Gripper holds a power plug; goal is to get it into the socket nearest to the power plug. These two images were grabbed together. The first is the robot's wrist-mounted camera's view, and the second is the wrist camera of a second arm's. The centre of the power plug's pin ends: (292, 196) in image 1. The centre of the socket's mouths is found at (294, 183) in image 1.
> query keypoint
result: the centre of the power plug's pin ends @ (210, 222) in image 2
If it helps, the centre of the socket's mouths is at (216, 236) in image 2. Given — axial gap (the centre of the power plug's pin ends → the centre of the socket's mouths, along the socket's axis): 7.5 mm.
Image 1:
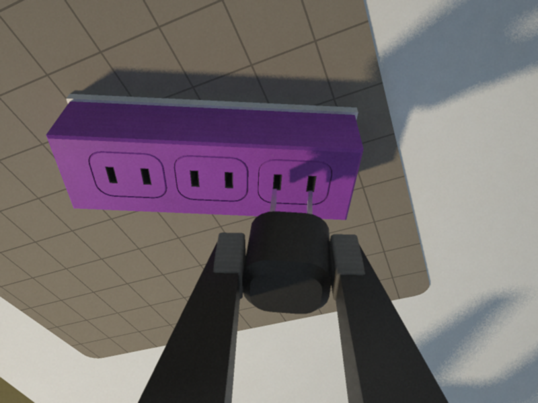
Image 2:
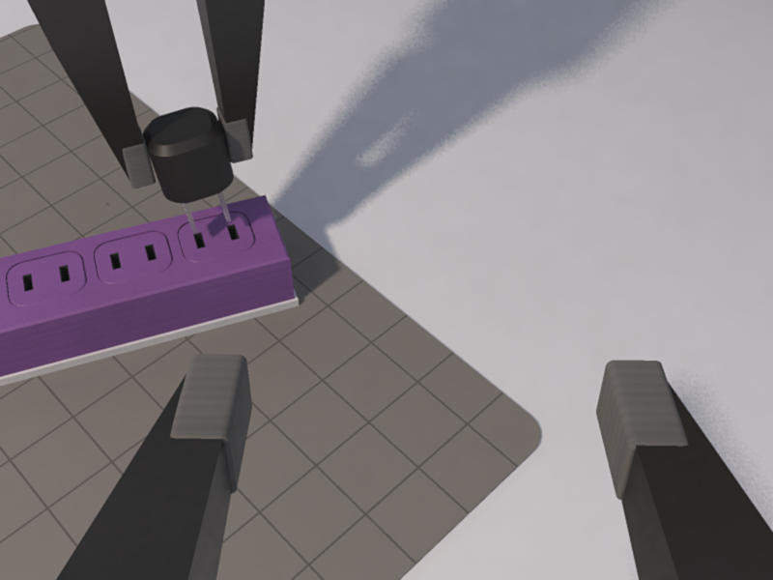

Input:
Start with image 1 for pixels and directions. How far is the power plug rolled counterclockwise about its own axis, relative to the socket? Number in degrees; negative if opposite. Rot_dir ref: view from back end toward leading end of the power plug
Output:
2
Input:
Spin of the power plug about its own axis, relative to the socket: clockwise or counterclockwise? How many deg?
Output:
2° counterclockwise
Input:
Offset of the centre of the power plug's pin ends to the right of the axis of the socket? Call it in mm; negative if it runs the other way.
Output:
-1.0
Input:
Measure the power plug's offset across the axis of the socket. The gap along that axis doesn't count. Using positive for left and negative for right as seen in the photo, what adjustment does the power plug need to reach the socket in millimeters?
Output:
-1.0 mm
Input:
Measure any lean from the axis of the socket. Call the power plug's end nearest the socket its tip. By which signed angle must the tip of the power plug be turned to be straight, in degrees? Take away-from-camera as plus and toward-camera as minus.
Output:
-4°
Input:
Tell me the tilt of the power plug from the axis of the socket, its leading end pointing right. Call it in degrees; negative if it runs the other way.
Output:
4
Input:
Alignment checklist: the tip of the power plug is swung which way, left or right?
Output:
right
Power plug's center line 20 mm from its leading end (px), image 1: (289, 234)
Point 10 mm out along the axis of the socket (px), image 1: (295, 201)
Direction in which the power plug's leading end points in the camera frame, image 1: [0.08, -0.63, 0.77]
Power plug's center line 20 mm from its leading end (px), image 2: (197, 181)
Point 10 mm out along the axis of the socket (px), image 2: (212, 217)
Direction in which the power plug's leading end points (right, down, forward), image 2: [0.08, 0.66, 0.75]
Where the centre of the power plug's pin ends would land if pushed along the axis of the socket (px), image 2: (213, 236)
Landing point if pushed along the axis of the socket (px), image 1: (291, 182)
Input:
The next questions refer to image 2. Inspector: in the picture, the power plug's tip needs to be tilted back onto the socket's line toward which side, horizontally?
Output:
Left
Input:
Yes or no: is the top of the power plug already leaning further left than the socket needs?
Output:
yes
